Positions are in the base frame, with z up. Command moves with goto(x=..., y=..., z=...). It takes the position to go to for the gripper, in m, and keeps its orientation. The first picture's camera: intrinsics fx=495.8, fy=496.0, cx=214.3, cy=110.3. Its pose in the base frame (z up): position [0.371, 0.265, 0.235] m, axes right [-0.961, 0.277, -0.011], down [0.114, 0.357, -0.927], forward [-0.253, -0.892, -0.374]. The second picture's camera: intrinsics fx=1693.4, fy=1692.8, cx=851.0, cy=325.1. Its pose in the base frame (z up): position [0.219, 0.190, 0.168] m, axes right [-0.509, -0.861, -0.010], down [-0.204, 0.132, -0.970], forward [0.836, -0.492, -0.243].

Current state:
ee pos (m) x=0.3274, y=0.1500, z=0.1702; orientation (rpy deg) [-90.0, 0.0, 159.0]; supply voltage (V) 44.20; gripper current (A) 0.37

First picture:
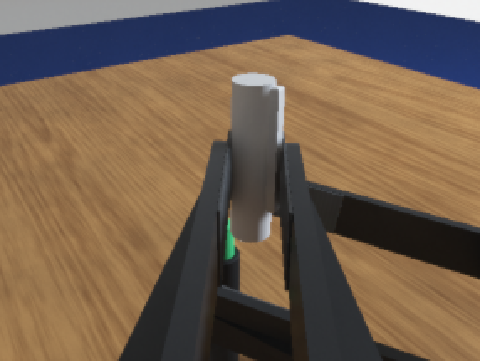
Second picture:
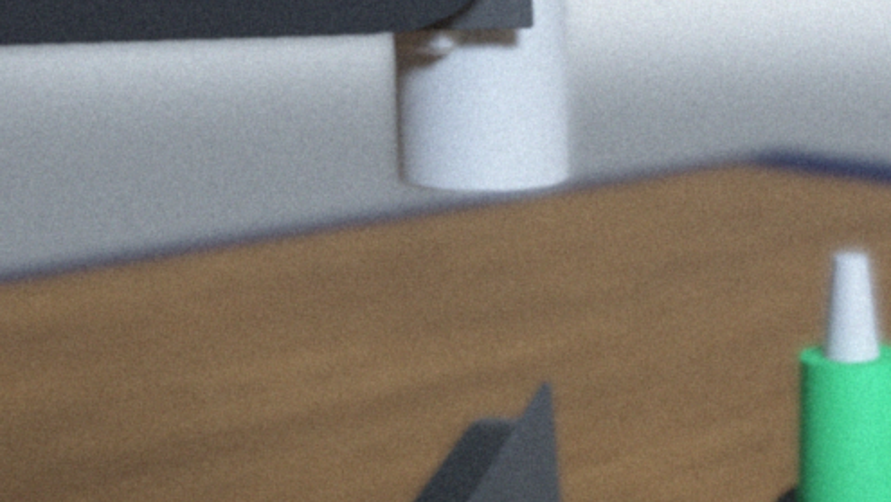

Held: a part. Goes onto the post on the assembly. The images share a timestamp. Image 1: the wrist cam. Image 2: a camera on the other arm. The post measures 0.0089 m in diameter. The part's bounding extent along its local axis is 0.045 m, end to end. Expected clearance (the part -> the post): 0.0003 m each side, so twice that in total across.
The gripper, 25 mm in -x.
goto(x=0.3024, y=0.1500, z=0.1702)
